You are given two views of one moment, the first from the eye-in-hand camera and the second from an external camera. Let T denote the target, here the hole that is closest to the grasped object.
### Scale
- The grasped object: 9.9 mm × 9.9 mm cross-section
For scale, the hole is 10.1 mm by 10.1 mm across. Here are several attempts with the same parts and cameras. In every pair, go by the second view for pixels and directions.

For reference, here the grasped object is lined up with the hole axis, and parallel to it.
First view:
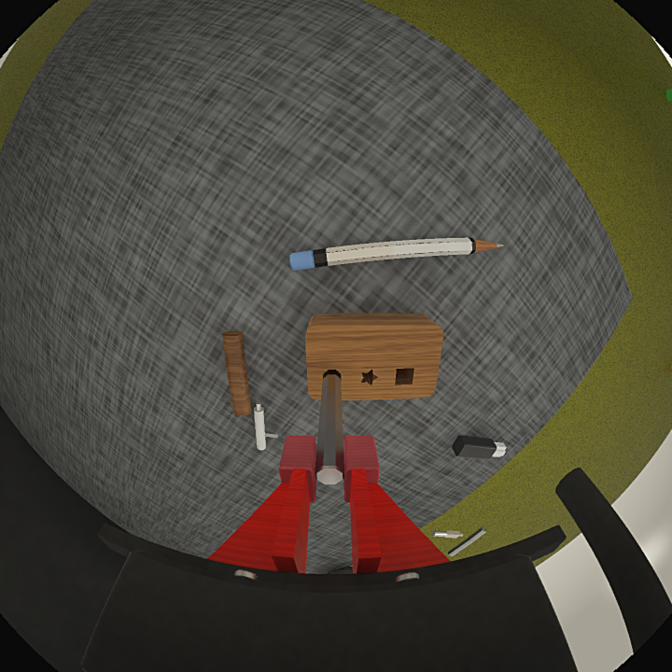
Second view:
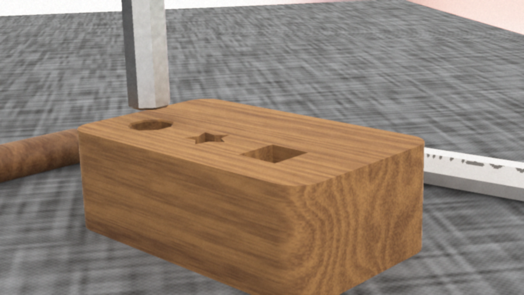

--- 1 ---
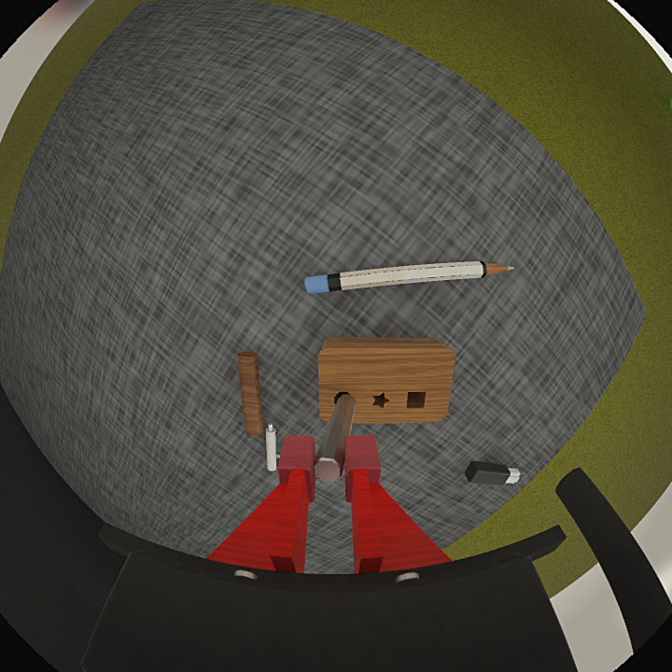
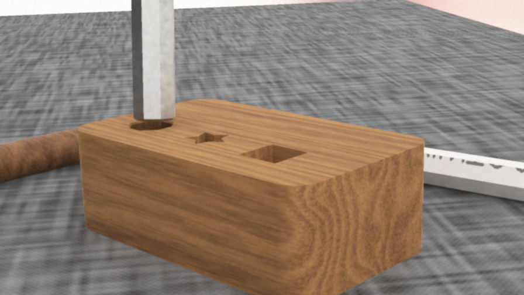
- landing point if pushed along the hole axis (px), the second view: (155, 126)
